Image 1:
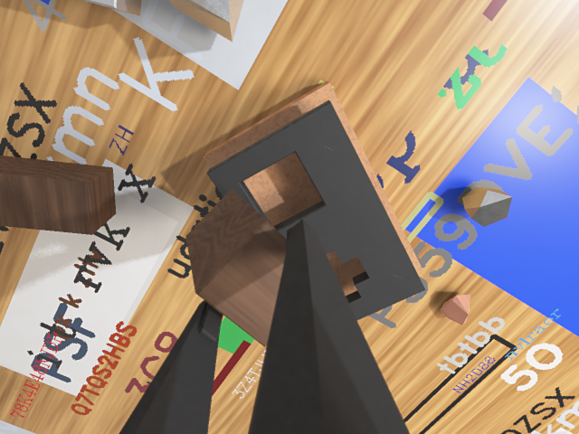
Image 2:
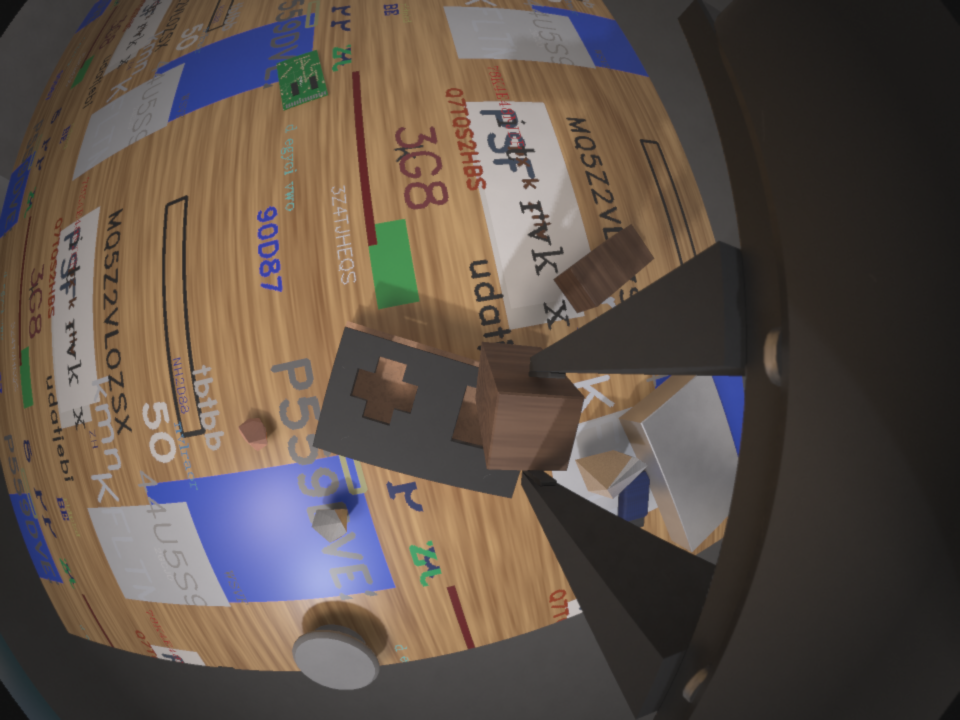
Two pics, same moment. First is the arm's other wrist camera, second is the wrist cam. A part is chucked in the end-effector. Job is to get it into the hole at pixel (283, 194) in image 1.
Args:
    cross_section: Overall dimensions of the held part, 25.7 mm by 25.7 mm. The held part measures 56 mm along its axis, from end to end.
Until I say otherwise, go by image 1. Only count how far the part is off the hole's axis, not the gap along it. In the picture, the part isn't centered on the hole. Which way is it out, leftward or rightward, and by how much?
Leftward, 17.6 mm
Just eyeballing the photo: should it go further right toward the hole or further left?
It should go further right.
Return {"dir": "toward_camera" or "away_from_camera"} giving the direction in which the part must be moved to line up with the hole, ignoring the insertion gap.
{"dir": "toward_camera"}
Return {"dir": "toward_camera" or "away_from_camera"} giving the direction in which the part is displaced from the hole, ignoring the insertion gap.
{"dir": "away_from_camera"}
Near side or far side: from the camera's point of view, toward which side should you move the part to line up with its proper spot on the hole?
Near side
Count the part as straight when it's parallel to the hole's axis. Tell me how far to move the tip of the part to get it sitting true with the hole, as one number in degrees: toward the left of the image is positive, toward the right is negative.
-15°
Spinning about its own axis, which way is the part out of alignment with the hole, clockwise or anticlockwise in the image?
It's out anticlockwise.
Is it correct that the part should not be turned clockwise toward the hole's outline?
No
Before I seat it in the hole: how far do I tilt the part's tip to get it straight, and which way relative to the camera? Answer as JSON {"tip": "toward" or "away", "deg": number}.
{"tip": "toward", "deg": 13}
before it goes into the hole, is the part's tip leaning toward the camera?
no
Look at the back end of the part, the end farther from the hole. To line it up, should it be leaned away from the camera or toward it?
Away
